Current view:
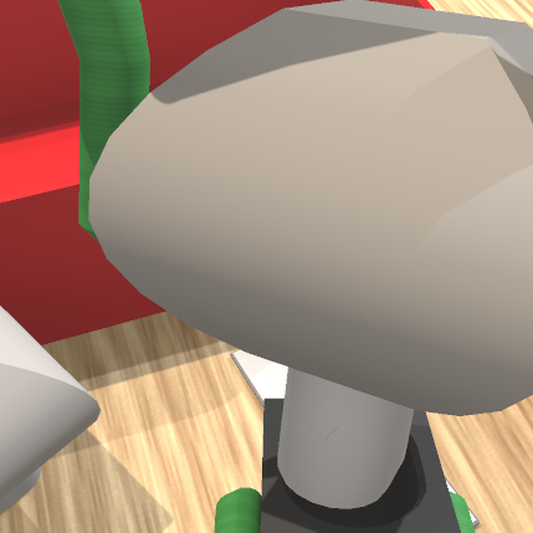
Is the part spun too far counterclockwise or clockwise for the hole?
Clockwise
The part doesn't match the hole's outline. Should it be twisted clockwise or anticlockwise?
anticlockwise
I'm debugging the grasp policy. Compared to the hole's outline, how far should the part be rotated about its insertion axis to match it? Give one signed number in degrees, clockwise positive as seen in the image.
-25.8°
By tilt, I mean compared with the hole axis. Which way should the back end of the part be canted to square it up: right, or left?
It should be canted left.
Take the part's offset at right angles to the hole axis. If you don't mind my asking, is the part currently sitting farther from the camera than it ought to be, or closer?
closer
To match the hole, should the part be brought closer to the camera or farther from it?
Farther
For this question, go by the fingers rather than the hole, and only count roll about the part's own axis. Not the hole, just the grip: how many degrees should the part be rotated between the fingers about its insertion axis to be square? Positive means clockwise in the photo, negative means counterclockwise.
-25.8°
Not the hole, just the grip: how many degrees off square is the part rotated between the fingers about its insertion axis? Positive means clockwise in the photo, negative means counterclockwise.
25.8°
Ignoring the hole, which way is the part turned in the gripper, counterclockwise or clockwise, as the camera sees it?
It's turned clockwise in the gripper.
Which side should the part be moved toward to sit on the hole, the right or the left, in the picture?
right
